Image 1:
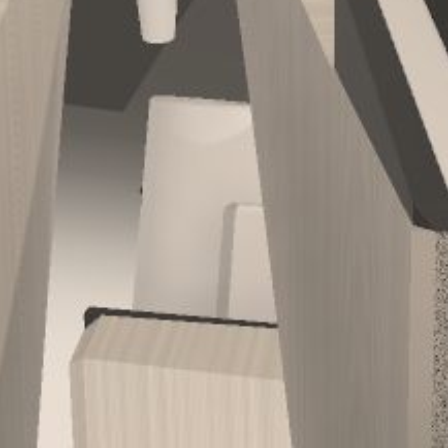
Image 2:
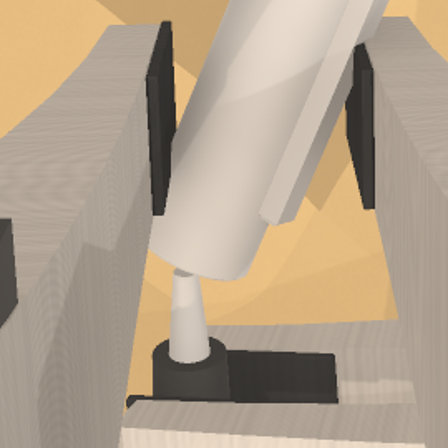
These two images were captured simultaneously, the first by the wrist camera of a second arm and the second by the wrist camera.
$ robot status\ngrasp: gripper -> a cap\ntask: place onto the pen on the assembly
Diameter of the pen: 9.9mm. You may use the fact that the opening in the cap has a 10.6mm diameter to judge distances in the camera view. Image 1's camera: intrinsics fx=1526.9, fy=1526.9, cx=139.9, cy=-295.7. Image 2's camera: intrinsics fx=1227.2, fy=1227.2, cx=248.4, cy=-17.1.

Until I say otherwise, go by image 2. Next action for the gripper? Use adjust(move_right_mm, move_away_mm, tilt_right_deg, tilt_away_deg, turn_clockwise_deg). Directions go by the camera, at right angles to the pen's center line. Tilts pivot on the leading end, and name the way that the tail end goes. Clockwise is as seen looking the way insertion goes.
adjust(-0.9, 6.2, -24, 0, 0)
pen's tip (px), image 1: (158, 36)
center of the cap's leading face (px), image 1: (223, 102)
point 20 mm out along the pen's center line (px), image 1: (165, 237)
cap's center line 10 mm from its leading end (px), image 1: (215, 217)
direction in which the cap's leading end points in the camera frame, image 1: [0.09, -0.97, 0.22]
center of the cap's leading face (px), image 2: (192, 250)
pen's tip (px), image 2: (185, 271)
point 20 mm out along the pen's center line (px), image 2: (178, 109)
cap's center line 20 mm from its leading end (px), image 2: (259, 89)
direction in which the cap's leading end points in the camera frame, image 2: [-0.38, 0.91, 0.16]
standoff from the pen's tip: 5.4 mm
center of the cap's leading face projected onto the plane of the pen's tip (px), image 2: (194, 294)
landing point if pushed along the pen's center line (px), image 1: (222, 45)

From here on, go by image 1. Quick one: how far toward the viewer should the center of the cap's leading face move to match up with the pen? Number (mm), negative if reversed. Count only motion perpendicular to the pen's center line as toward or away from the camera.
-2.5

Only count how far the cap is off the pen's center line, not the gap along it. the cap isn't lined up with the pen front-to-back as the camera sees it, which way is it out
forward, toward the camera
